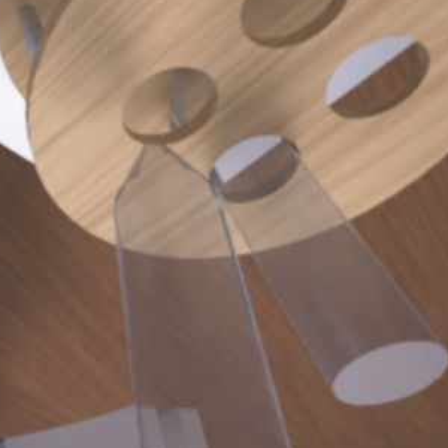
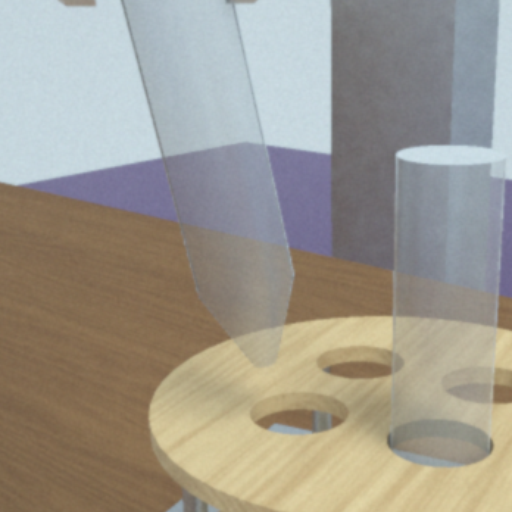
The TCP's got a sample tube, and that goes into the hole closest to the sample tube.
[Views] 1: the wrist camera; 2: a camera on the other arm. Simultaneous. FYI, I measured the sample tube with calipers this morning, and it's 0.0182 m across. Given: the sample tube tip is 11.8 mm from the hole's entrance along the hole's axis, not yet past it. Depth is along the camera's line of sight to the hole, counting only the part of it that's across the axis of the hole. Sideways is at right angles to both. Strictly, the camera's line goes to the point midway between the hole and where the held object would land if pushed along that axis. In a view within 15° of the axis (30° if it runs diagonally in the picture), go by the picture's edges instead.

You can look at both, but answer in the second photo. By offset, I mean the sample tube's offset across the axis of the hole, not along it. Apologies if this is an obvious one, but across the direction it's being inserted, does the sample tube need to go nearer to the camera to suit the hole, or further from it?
further

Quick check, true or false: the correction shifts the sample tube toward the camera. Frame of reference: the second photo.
False

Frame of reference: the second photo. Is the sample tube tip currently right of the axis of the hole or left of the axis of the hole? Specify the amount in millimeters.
Left, 6 mm

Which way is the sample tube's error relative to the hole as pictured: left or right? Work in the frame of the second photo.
Left

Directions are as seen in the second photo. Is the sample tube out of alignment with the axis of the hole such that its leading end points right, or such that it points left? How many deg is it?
Right, 11°

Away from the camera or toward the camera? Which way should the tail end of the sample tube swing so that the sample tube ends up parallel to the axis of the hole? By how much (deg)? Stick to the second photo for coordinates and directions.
Away, 3°

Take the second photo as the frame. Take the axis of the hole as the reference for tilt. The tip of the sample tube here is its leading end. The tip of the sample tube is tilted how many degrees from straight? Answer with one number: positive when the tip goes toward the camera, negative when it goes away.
-3°

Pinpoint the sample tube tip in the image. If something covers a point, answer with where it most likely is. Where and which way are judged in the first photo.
x=154, y=149

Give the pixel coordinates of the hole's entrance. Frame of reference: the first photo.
x=169, y=107

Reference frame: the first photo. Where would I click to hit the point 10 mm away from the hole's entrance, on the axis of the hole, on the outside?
x=186, y=137

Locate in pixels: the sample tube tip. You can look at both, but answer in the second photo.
x=265, y=362

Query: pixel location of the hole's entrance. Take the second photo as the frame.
x=299, y=412

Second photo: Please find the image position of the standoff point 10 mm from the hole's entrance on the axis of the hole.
x=298, y=365

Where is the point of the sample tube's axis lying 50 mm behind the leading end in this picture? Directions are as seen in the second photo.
x=203, y=105

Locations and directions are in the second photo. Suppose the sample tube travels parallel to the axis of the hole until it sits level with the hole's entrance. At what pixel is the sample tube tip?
x=266, y=418

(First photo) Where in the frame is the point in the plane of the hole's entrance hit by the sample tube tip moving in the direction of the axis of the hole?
x=135, y=114
